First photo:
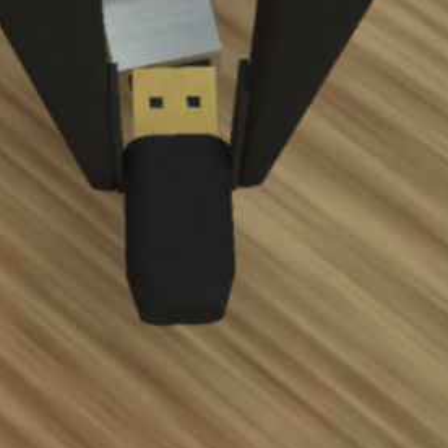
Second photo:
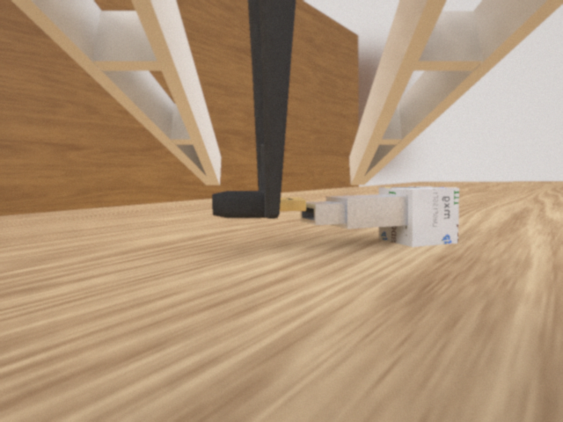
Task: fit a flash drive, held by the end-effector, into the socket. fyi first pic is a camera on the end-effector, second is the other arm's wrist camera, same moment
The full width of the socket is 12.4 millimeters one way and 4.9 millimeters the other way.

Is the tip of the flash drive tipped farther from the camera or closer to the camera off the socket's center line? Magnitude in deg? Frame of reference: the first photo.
2 degrees farther
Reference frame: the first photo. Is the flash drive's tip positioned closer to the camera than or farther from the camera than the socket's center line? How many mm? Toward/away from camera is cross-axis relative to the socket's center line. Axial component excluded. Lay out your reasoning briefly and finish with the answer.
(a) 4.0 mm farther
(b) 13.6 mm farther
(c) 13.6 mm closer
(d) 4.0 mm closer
The first photo: tip at x=173, y=74, socket at x=169, y=74
The second photo: tip at x=302, y=203, socket at x=307, y=213
Let g be the gap along the axis, d the offset away from the first photo's camera, and s the offset to the right in the first photo
s ≈ 0.6 mm
In the first photo it looks 0.2 mm out along the axis: 0.88 g + 0.48 d = 0.2
In the second photo it looks -4.0 mm across the axis (down is positive): 1.0 d + 0.02 s = -4.0
Solving: g = 2.4 mm, d = -4.0 mm
Answer: d
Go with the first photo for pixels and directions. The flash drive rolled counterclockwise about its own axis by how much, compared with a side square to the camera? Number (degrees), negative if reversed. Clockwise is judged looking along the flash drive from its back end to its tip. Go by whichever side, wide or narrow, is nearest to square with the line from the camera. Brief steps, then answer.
Across its tip, its midline runs from x=132, y=75 to x=215, y=73
Square to the camera, that would run from x=132, y=76 to x=215, y=72
So it's rolled about 1° clockwise
Answer: -1
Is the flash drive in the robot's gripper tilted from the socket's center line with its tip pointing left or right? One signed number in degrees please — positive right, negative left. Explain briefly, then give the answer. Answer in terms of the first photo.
Tip at x=173, y=74
30 mm back along its center line: x=180, y=269
If it were straight, that would be at x=219, y=266
The difference has a component of 38.7 px left
At about 7.35 px/mm, that's 38.7 / 7.35 = 5.3 mm
Its back end leans asin(5.3 / 30) = 10° that way, so its tip points right
Answer: +10
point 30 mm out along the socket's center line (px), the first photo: x=213, y=261
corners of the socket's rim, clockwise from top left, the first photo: x=127, y=74, x=210, y=57, x=210, y=73, x=129, y=90
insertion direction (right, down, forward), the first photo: [-0.20, -0.93, 0.32]
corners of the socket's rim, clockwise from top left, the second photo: x=301, y=206, x=314, y=208, x=314, y=220, x=302, y=217
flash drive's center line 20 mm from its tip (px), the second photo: x=254, y=204
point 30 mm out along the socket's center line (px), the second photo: x=237, y=216
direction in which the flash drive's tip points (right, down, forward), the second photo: [0.98, -0.01, 0.18]
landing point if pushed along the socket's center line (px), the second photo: x=308, y=203
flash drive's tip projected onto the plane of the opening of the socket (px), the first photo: x=170, y=60
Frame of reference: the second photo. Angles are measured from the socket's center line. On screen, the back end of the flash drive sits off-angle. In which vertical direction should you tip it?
Down
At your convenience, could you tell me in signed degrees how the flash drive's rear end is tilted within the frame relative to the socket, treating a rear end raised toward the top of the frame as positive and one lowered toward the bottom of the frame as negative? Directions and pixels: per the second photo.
+2°
